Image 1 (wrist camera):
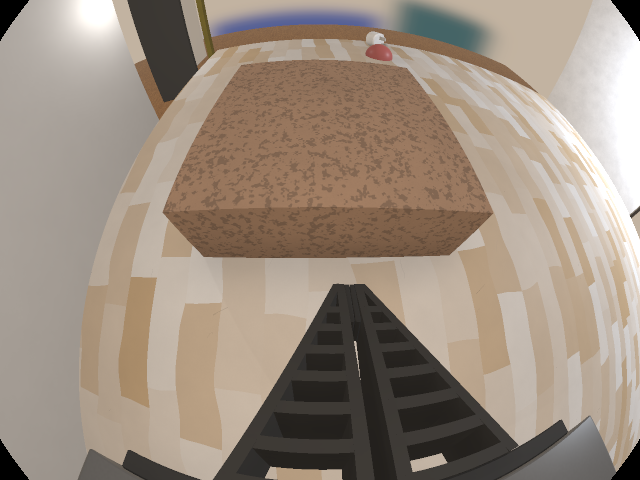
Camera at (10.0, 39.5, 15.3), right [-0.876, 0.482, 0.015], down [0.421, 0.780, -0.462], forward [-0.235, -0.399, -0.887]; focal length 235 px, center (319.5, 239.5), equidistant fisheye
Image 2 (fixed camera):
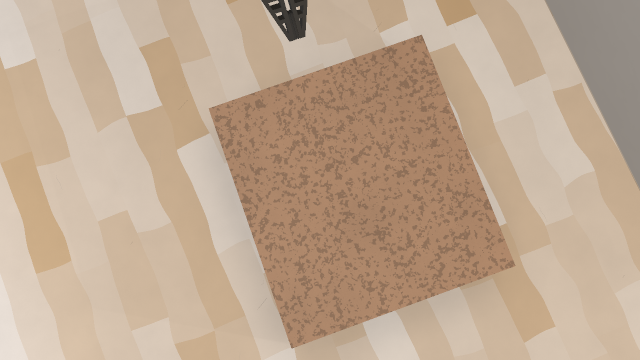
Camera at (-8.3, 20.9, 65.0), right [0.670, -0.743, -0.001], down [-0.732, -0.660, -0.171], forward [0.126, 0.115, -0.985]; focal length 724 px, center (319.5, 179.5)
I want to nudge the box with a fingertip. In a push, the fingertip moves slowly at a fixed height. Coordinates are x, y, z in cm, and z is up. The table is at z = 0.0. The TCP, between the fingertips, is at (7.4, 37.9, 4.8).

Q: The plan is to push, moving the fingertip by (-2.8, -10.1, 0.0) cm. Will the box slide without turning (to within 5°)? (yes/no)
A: no

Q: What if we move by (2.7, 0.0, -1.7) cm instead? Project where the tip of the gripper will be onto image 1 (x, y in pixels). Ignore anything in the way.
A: (299, 325)

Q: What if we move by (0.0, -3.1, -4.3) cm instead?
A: (315, 271)
